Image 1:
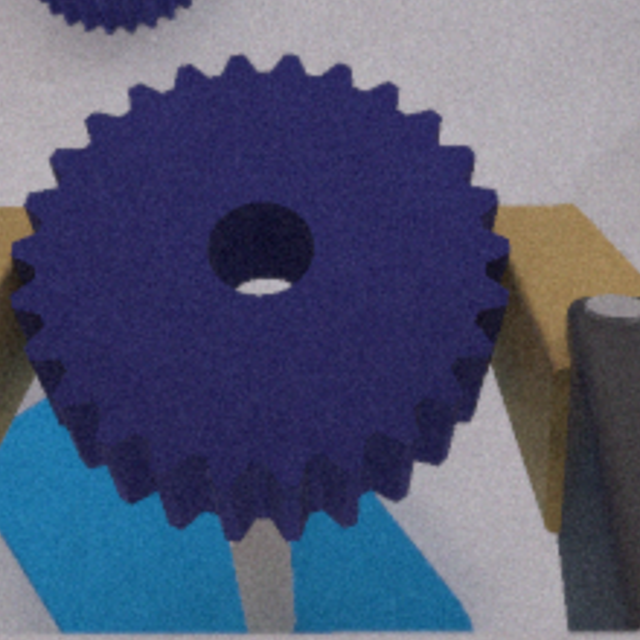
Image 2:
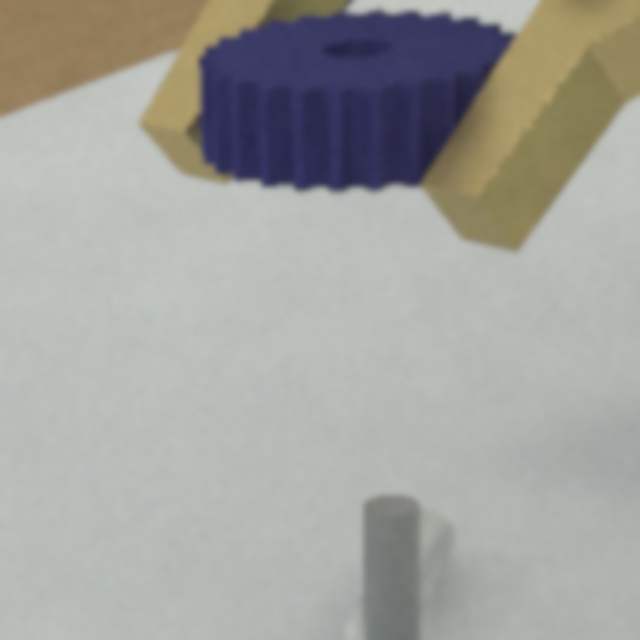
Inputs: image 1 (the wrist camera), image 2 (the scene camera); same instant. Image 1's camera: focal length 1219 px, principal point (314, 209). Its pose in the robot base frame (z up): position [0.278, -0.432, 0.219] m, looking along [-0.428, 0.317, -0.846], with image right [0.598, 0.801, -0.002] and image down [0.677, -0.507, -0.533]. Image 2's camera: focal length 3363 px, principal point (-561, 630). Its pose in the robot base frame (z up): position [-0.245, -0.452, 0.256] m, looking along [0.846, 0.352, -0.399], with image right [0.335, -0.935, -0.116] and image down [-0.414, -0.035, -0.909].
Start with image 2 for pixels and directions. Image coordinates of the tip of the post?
(391, 504)
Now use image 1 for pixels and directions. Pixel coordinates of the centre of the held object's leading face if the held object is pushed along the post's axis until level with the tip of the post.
(280, 506)
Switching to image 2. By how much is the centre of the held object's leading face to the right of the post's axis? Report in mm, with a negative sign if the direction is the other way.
-4.4
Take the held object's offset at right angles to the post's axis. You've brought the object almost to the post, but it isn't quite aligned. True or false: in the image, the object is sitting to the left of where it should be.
True
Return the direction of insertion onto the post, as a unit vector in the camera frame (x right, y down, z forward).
[0.12, 0.91, 0.40]
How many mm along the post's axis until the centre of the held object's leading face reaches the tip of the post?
55.4 mm
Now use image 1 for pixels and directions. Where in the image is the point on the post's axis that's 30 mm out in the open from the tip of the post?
(247, 448)
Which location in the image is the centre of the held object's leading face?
(266, 321)
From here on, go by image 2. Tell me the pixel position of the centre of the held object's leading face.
(358, 146)
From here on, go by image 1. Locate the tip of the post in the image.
(258, 530)
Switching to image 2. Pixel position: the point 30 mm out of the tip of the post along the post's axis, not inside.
(390, 313)
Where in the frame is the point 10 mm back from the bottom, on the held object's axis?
(357, 78)
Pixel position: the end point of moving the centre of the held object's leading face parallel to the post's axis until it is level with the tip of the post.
(360, 506)
